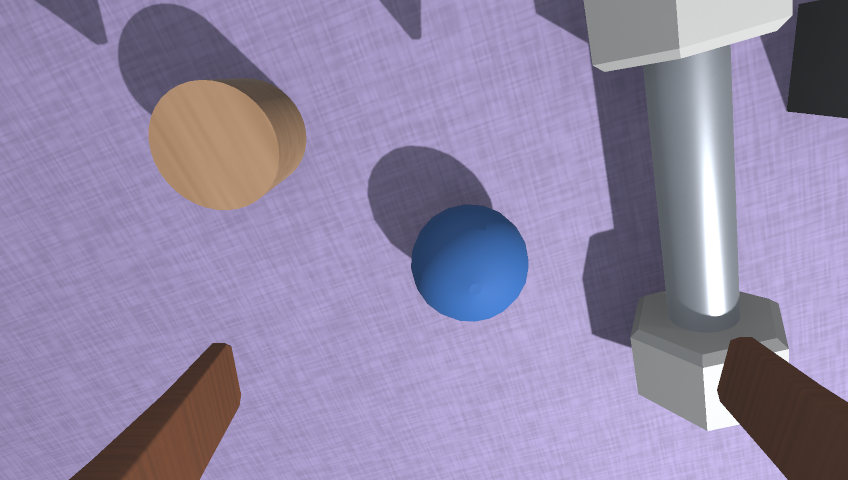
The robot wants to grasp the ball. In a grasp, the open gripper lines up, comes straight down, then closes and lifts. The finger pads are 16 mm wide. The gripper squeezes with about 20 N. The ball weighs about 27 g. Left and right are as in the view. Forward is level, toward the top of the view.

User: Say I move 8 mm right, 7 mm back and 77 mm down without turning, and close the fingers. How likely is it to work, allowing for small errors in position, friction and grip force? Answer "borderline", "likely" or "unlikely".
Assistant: likely

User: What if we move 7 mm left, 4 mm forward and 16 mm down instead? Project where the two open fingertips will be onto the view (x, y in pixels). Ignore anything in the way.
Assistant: [232, 314] and [654, 309]

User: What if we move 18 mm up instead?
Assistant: [189, 442] and [791, 436]

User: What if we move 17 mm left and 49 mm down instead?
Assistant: [243, 269] and [564, 265]

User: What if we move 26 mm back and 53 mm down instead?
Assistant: [311, 334] and [604, 331]

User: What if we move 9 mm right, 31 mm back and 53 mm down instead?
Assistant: [337, 348] and [627, 345]

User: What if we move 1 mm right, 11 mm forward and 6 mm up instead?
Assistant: [220, 339] and [763, 333]
